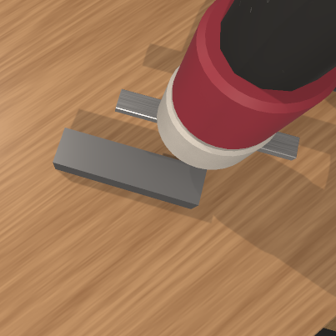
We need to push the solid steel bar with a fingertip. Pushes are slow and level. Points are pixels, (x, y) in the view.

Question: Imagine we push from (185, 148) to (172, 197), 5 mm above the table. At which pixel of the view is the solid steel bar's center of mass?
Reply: (128, 168)

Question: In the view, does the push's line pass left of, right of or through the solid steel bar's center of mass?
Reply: Right of it

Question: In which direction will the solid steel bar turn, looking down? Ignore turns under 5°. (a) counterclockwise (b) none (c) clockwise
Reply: c
